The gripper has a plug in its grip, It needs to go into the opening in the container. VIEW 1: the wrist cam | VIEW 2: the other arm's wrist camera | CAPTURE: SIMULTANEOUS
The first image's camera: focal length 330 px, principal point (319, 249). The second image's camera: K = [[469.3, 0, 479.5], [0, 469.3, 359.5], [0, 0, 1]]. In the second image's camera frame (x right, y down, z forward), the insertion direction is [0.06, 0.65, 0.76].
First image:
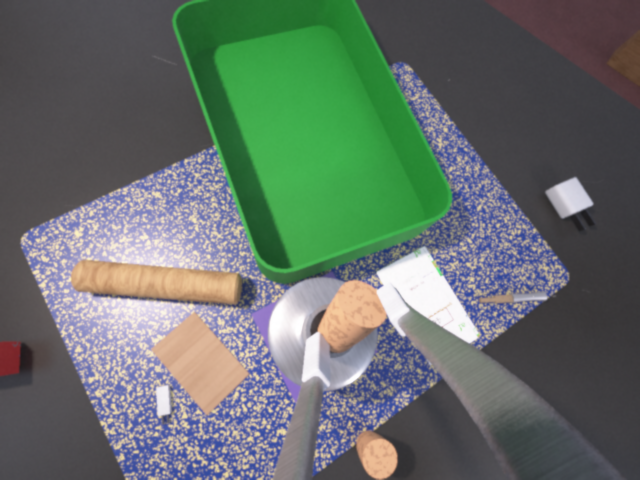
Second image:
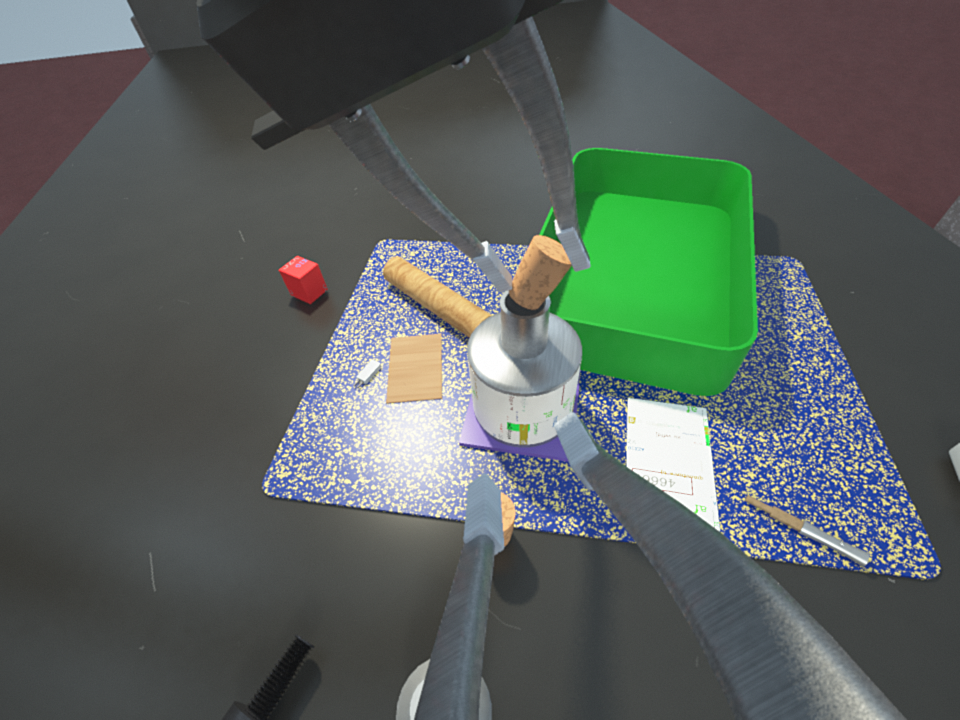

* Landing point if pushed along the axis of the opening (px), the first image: (333, 335)
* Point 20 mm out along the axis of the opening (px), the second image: (525, 272)
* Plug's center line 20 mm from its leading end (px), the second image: (543, 267)
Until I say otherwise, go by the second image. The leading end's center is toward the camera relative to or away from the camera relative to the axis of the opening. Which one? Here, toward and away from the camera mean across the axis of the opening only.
Toward
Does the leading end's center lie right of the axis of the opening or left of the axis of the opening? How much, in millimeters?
Left, 0.6 mm
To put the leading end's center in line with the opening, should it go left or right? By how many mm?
Right, 0.6 mm
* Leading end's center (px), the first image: (335, 334)
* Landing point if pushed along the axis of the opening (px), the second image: (523, 304)
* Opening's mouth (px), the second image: (525, 301)
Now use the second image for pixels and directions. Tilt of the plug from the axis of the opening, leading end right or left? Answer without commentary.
Left
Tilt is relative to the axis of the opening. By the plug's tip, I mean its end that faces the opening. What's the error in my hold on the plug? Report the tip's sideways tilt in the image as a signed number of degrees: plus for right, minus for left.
-27.5°
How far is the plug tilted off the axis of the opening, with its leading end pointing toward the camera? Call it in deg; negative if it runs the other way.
12.3
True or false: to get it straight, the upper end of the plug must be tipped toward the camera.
True
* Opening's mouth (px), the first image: (331, 330)
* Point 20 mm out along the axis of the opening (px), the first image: (338, 329)
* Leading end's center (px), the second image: (523, 298)
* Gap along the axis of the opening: 4.7 mm
